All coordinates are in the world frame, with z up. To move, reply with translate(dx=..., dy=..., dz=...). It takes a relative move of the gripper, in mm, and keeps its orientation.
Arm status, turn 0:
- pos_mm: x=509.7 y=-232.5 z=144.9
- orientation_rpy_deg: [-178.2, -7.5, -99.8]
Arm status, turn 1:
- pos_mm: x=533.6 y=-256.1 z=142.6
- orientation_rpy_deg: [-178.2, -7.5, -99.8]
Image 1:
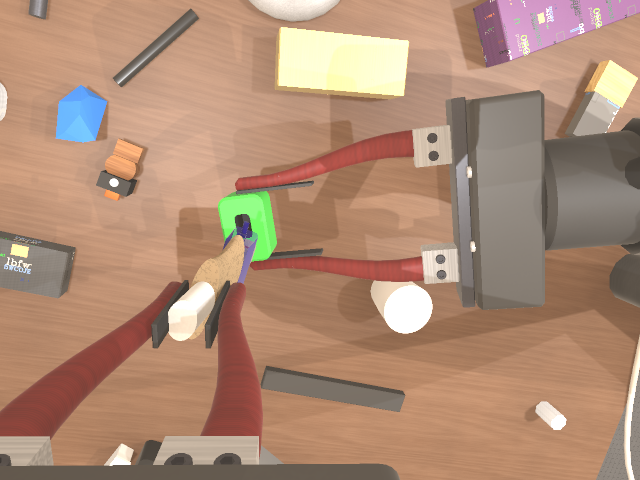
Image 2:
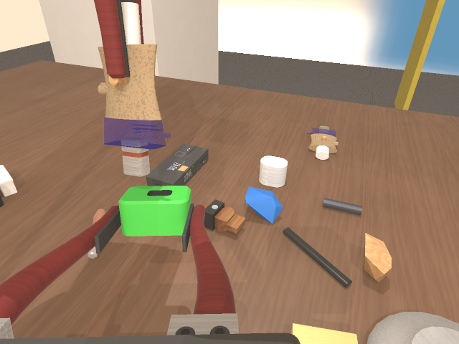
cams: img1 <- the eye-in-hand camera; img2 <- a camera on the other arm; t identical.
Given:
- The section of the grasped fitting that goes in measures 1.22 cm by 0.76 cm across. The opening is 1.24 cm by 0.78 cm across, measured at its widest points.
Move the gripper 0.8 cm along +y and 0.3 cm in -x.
translate(dx=-3.0, dy=8.0, dz=0.0)
